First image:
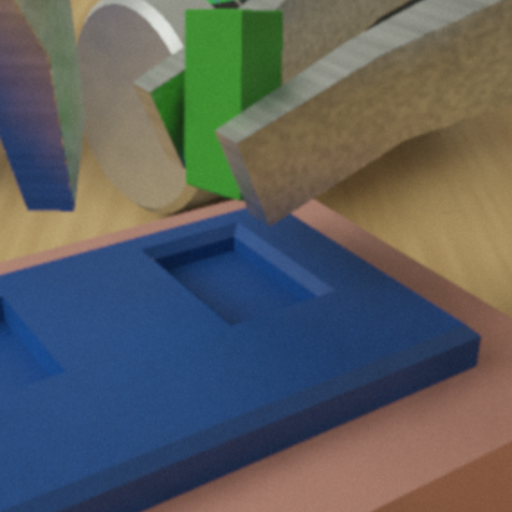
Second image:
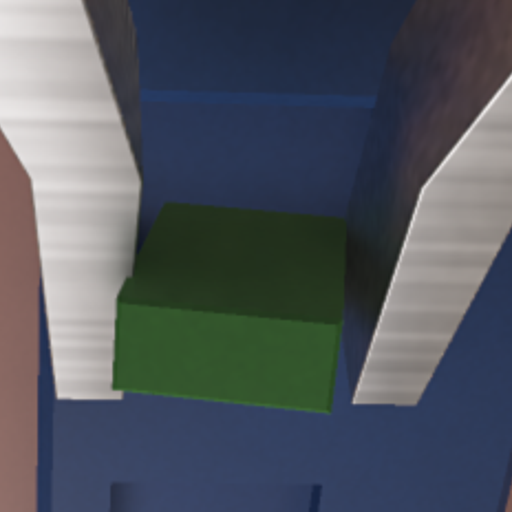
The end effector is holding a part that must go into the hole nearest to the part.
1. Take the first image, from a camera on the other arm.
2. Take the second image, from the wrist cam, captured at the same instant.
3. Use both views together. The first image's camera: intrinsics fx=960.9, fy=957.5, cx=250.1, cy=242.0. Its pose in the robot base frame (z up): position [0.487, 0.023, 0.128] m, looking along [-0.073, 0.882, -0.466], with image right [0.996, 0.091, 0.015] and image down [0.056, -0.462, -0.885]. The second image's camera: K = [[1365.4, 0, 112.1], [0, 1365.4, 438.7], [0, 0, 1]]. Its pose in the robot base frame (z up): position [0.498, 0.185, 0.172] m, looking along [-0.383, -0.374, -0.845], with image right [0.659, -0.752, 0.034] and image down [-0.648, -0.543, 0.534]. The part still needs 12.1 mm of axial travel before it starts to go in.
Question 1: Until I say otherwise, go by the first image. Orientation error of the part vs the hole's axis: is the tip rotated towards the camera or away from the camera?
towards
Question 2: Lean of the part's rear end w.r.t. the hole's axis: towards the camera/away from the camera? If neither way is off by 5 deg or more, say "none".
away
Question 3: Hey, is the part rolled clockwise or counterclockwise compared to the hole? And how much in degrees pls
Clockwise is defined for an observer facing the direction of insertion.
0 deg
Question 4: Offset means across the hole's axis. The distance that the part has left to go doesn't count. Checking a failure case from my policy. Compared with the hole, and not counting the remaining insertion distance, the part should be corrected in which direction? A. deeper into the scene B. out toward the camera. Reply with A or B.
B
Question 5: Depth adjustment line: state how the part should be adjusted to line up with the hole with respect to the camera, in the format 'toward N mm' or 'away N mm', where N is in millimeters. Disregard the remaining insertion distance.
toward 0.8 mm
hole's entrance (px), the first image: (234, 269)
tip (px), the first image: (231, 191)
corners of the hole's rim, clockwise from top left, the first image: (153, 250), (234, 227), (320, 288), (234, 317)
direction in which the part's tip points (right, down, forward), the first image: [-0.01, 0.97, 0.24]
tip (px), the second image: (251, 247)
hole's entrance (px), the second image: (245, 190)
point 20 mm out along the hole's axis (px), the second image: (276, 291)
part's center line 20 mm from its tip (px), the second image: (230, 331)
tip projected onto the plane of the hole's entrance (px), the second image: (235, 190)
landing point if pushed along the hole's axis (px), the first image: (230, 266)
